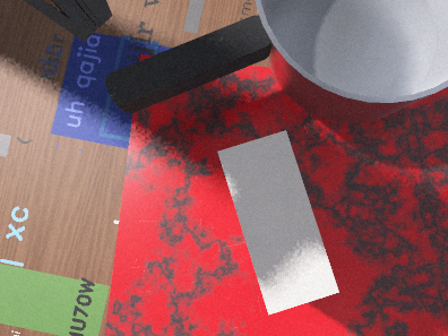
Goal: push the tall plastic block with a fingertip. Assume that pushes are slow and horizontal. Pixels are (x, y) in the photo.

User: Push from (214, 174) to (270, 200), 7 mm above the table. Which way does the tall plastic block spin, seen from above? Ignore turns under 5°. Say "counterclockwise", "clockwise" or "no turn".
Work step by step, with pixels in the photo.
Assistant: In the photo, it goes mostly right.
The center of mass is at (267, 226). Projected to the push's height, it's at (263, 228).
The push's line passes above the center of mass.
Pushing right, above the center of mass, turns it clockwise.
Answer: clockwise
